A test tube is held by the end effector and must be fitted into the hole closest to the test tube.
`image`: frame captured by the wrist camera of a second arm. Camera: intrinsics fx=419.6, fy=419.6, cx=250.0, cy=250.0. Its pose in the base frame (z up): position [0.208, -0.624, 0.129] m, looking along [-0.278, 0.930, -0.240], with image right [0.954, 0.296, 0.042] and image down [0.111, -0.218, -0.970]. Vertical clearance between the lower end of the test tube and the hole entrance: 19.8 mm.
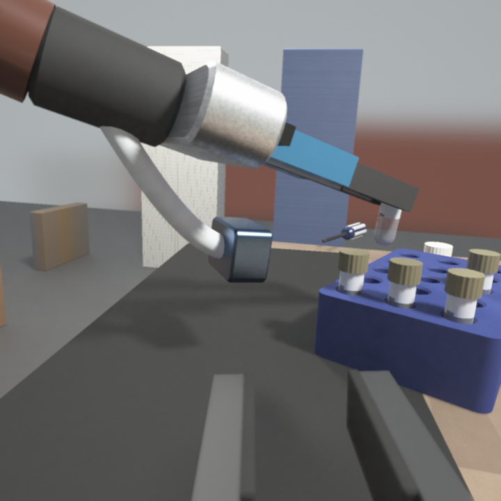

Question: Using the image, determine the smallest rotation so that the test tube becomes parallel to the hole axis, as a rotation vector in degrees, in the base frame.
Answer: [-4, -6, 0]

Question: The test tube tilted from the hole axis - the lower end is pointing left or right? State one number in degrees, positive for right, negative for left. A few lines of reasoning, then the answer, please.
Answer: Lower end at [382, 245]
20 mm back along its center line: [388, 219]
If it were straight, that would be at [385, 218]
The difference has a component of 2.9 px right
At about 1.43 px/mm, that's 2.9 / 1.43 = 2.0 mm
Its upper end leans asin(2.0 / 20) = 6° that way, so its lower end points left
Answer: -6

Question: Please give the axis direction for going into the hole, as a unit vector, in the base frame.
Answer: [0.00, 0.00, -1.00]

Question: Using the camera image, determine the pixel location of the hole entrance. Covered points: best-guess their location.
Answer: [384, 269]

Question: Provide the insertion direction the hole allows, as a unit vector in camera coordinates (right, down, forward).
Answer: [-0.04, 0.97, 0.24]

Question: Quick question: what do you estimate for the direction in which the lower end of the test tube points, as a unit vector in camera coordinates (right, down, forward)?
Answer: [-0.12, 0.94, 0.33]

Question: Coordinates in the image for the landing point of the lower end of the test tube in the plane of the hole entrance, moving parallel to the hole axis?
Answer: [379, 270]
